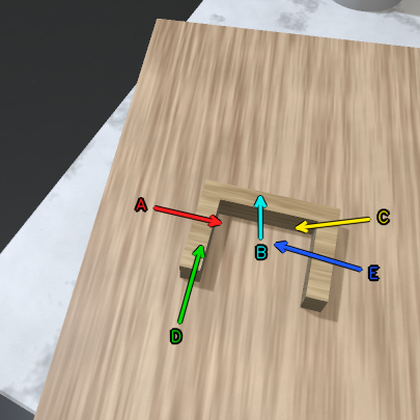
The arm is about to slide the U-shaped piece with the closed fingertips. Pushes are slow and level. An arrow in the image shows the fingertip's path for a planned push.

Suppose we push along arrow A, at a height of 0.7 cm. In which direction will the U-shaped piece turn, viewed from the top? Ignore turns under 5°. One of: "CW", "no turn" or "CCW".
no turn
